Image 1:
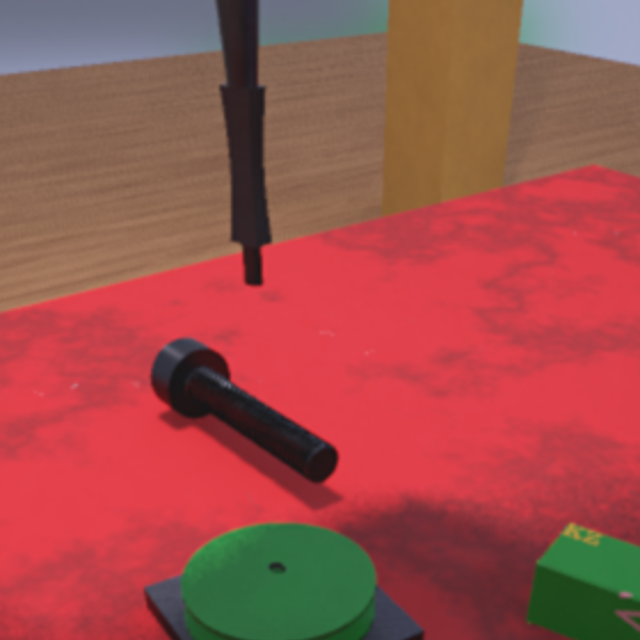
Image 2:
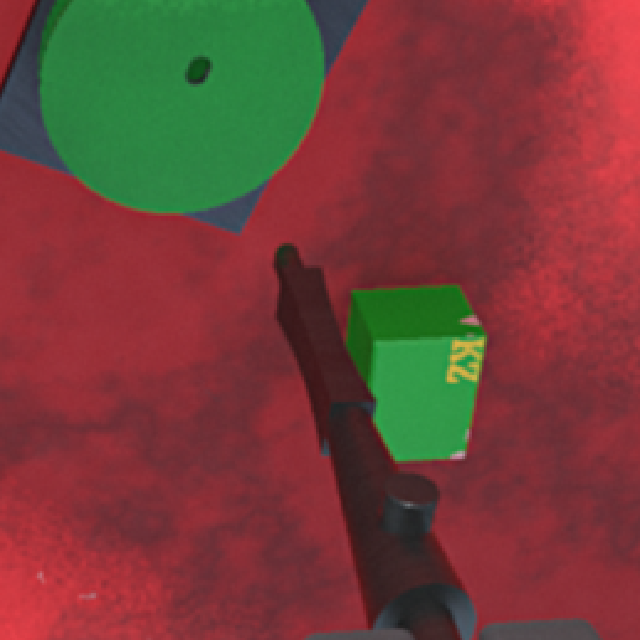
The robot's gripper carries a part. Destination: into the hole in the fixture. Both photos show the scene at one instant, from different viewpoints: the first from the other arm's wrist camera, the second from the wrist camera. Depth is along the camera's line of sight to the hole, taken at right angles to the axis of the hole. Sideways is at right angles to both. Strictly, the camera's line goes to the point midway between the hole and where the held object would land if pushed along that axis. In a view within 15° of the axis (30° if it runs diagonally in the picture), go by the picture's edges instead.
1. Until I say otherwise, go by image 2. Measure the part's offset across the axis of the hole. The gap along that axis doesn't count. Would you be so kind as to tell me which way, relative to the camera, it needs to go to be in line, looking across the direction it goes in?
Away from the camera
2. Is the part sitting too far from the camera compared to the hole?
No
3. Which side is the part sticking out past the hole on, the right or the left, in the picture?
right
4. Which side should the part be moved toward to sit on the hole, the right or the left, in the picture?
left
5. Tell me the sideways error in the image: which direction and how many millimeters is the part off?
Right, 2.4 mm
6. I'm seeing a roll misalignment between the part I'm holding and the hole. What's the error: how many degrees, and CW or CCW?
21° CCW
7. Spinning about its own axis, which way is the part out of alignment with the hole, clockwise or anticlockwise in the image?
It's out anticlockwise.
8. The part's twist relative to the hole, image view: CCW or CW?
CCW
